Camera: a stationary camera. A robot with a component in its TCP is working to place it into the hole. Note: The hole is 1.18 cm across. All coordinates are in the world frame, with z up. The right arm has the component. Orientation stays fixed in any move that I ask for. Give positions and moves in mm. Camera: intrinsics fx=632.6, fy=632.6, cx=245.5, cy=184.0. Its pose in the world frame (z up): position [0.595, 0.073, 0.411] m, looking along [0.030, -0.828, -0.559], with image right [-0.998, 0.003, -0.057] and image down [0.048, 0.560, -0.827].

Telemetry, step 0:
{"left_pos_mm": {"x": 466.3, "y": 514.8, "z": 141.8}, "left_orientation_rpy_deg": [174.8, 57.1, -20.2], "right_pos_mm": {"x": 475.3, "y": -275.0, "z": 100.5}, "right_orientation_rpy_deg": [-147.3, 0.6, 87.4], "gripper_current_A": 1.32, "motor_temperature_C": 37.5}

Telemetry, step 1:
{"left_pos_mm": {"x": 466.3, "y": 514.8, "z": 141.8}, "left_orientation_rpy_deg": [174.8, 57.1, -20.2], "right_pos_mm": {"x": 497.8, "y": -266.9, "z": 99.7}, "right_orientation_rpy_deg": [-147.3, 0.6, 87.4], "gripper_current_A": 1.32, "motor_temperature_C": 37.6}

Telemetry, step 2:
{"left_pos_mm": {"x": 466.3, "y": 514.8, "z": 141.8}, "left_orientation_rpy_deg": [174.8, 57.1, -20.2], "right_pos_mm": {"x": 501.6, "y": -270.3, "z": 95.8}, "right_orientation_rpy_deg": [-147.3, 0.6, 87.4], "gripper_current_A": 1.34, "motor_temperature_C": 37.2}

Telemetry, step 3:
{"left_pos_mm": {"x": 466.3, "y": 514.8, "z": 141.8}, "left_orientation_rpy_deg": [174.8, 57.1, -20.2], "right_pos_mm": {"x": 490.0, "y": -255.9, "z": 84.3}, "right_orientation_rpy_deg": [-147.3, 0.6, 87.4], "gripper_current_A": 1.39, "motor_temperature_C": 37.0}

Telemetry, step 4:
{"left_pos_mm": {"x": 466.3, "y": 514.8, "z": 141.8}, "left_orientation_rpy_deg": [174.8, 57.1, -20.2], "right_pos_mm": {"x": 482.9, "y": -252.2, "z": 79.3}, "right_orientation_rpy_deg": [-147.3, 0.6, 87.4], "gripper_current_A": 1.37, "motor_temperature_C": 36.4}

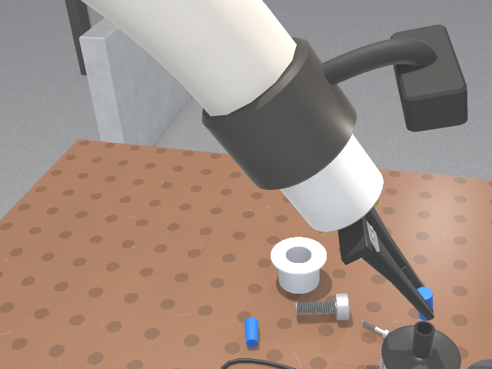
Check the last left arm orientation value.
[174.8, 57.1, -20.2]
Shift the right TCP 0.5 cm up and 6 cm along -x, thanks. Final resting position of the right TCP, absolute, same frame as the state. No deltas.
{"x": 422.9, "y": -252.2, "z": 84.3}
